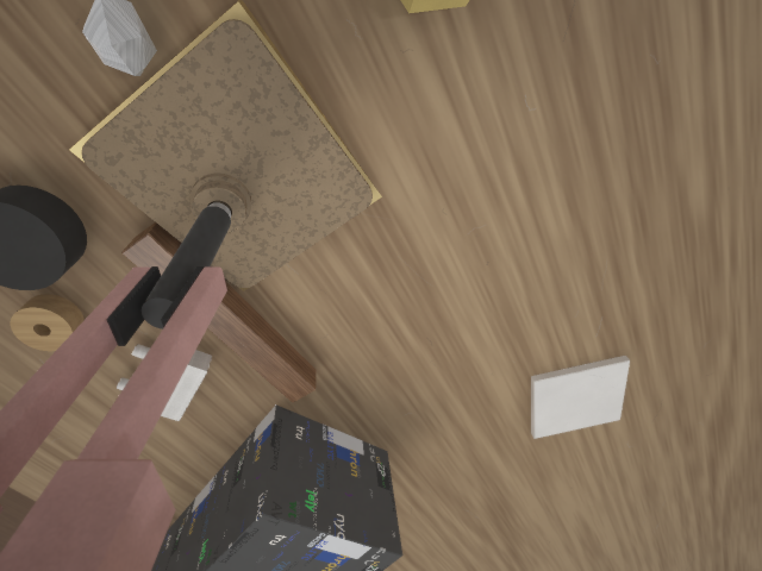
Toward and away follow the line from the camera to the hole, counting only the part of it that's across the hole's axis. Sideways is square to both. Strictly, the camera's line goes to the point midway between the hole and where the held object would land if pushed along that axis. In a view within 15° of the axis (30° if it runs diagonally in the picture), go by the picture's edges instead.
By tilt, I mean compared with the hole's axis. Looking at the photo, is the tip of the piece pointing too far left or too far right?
It's pointing too far right.
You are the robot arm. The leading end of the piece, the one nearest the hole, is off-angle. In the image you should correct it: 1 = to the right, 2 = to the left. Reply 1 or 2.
2
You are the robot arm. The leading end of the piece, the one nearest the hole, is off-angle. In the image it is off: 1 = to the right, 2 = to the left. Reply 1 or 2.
1
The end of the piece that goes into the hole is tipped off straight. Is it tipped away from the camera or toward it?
away
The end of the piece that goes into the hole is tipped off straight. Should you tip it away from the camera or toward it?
toward
